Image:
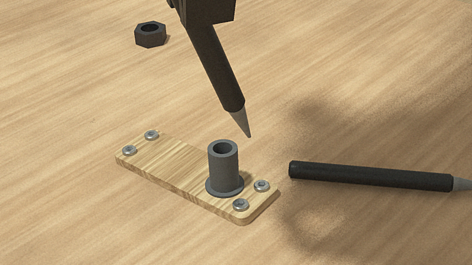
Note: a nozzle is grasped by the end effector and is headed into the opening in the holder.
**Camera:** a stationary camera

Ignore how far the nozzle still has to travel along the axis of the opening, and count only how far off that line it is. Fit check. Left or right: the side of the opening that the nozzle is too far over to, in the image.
Right
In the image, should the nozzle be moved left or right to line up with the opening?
Left
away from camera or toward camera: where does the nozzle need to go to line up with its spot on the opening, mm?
away from camera, 22.2 mm
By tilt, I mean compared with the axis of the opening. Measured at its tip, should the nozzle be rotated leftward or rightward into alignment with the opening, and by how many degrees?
Leftward, 15°
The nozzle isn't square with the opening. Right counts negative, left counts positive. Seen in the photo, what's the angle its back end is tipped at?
15°
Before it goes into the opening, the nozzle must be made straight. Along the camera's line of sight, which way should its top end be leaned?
Away from the camera
